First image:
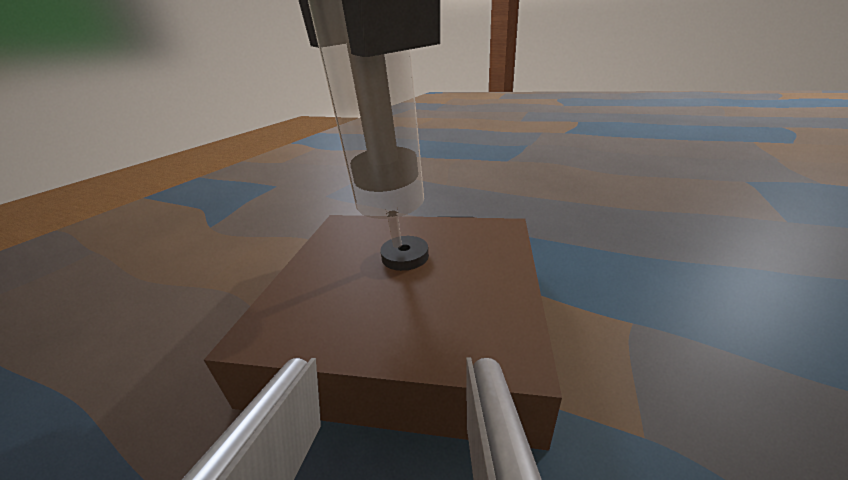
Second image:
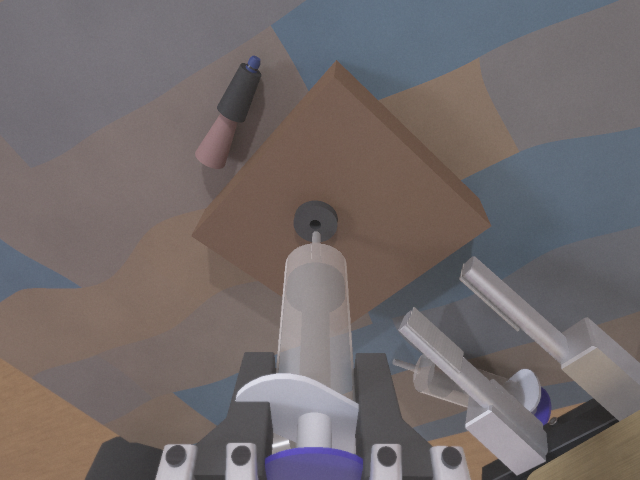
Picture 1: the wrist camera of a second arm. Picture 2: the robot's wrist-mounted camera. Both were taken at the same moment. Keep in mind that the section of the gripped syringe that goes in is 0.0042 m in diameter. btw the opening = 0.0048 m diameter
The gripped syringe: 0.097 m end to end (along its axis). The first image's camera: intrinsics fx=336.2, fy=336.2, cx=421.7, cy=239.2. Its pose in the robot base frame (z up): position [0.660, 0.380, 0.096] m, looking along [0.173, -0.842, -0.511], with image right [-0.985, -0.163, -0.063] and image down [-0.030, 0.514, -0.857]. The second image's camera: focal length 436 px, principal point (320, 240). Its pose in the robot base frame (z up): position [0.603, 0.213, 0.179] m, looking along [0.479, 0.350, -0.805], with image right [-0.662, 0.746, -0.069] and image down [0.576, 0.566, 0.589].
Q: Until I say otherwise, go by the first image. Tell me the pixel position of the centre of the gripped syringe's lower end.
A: (397, 245)

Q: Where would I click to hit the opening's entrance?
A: (404, 247)

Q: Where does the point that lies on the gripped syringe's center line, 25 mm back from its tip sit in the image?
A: (387, 186)

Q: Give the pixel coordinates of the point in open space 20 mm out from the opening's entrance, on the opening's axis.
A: (399, 200)

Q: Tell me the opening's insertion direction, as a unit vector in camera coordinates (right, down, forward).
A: [0.06, 0.86, 0.51]

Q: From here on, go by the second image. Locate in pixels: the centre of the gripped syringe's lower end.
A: (316, 234)

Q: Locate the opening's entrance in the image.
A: (315, 224)

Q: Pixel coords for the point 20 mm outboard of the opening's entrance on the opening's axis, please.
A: (311, 253)

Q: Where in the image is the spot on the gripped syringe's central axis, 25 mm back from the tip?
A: (315, 276)

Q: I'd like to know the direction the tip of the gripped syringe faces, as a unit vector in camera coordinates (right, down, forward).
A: [0.00, -0.64, 0.76]

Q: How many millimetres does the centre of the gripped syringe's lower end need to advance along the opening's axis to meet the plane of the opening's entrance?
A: 2.6 mm

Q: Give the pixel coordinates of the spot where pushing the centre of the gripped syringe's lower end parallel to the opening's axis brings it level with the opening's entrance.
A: (316, 230)

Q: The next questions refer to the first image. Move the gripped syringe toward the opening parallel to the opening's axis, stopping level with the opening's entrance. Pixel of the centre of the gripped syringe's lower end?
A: (398, 251)

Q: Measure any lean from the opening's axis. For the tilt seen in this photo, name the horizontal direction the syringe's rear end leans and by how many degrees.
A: Left, 2°

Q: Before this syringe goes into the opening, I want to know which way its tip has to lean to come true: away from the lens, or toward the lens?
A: Toward the lens

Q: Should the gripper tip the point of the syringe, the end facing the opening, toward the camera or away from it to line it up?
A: Toward the camera

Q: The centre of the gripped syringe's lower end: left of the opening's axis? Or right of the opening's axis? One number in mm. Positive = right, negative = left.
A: -2.5

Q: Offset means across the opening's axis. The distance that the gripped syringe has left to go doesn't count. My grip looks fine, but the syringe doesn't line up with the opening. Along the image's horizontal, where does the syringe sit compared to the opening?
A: To the left of it.

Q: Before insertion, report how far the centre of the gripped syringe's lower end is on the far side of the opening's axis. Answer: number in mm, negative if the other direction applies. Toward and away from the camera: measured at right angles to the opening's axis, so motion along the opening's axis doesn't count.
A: -1.9
